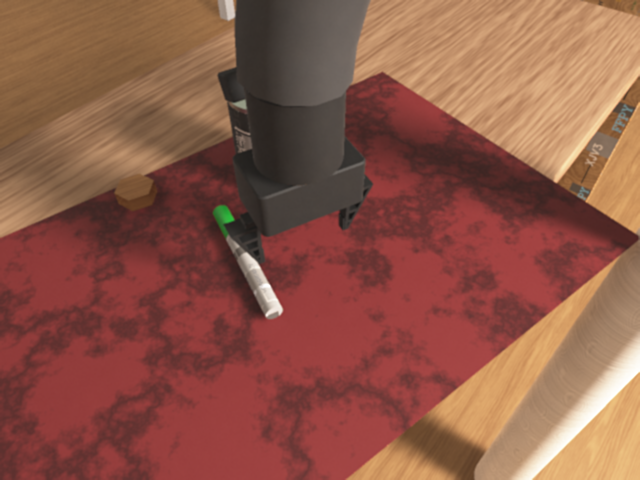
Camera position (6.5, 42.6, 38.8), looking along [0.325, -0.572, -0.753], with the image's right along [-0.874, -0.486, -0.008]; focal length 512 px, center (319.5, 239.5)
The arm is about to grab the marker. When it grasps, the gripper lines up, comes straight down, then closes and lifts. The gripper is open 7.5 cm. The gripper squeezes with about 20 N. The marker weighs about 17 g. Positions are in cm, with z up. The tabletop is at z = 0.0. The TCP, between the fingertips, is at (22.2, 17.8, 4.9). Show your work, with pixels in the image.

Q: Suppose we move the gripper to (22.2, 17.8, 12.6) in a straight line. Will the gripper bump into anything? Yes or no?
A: Path of the gripper's tip: (303, 242) to (299, 177)
Height above the table: 4.9 cm to 12.6 cm
Nothing is in the way.
Answer: No
